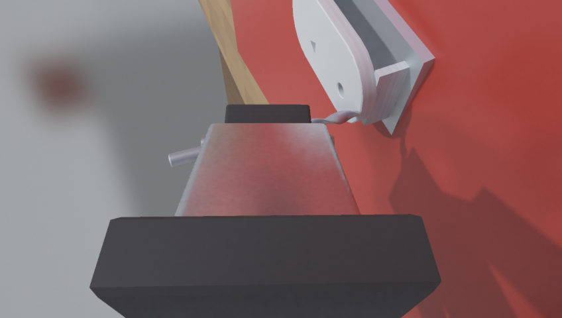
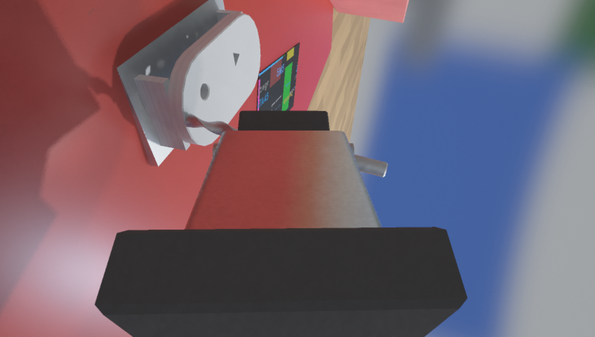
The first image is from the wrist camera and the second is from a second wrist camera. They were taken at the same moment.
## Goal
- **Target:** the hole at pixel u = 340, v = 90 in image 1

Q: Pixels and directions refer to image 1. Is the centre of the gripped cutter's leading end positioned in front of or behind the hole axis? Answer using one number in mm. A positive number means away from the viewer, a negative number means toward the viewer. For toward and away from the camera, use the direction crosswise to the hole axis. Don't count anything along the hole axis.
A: -9.4
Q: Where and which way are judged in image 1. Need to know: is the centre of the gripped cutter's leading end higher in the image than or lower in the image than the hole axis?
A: Lower
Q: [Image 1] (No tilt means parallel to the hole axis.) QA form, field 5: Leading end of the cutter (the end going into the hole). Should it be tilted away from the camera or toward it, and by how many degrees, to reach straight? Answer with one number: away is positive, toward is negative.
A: -5.1°
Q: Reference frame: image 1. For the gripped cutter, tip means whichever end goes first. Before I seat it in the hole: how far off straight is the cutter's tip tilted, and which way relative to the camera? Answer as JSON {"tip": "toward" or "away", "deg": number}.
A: {"tip": "away", "deg": 5.1}
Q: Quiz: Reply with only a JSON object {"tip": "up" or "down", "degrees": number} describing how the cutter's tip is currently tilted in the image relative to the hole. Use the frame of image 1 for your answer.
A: {"tip": "down", "degrees": 4.2}
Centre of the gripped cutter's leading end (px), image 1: (356, 113)
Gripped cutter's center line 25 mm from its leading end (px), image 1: (289, 130)
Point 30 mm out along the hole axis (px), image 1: (264, 115)
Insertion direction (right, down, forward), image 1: [0.94, -0.33, 0.14]
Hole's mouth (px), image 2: (205, 91)
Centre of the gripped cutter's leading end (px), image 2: (188, 120)
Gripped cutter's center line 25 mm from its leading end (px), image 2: (261, 138)
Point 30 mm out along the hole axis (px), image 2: (288, 103)
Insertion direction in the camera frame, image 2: [-0.95, -0.18, 0.25]
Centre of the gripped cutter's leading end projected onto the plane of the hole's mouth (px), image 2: (187, 119)
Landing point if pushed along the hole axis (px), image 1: (357, 113)
